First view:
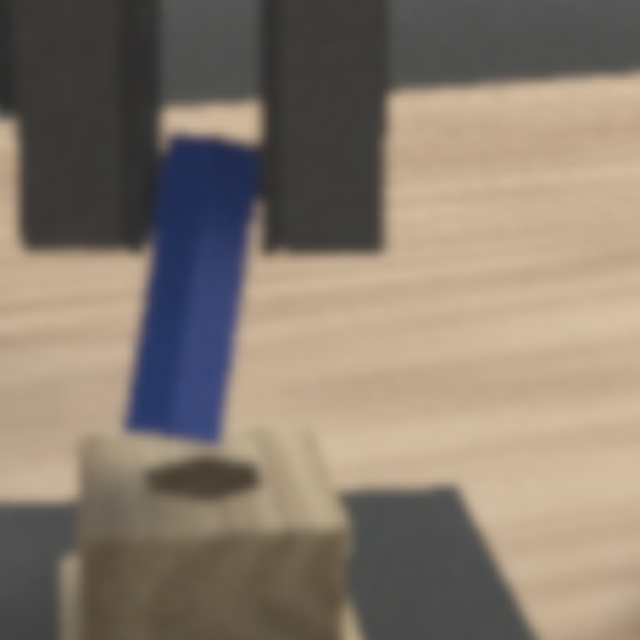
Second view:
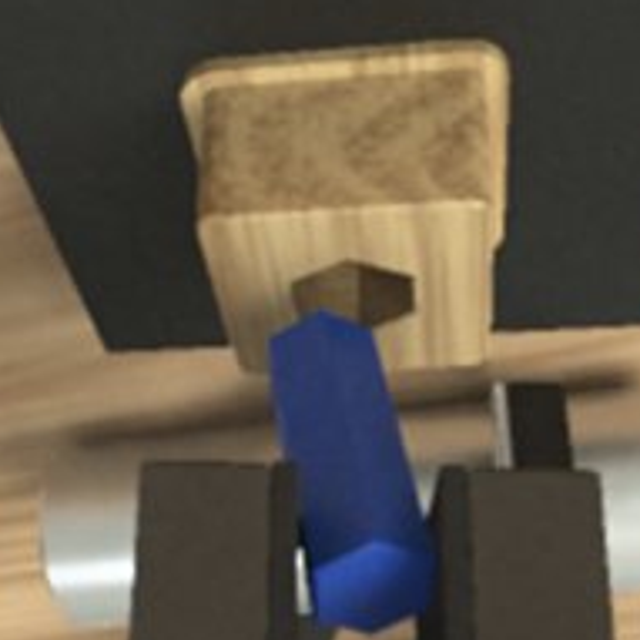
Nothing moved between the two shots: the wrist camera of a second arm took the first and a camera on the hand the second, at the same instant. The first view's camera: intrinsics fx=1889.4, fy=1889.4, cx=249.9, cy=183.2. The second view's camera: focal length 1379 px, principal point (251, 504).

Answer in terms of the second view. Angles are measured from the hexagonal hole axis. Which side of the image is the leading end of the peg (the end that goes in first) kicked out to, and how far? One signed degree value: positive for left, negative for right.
9°
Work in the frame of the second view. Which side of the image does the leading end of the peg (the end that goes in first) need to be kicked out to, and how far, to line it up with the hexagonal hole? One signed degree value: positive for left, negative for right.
-9°
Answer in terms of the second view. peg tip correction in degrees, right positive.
9
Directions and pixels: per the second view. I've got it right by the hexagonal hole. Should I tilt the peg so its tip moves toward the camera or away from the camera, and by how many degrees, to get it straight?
Tip toward the camera, 21°
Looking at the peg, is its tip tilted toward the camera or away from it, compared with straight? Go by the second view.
away
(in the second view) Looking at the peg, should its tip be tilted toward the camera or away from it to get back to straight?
toward
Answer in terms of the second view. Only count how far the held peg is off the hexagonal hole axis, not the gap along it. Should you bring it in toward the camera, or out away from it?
In toward the camera
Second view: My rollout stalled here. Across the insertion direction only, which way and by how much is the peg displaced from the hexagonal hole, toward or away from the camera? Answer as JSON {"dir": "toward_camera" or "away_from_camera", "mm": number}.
{"dir": "away_from_camera", "mm": 2.0}
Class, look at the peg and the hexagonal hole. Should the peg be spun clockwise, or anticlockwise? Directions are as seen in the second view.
anticlockwise
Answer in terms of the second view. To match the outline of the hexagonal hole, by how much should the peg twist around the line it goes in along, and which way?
Anticlockwise, 8°.
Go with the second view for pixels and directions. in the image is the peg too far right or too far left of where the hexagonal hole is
too far left
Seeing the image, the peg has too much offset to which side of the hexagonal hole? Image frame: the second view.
The left
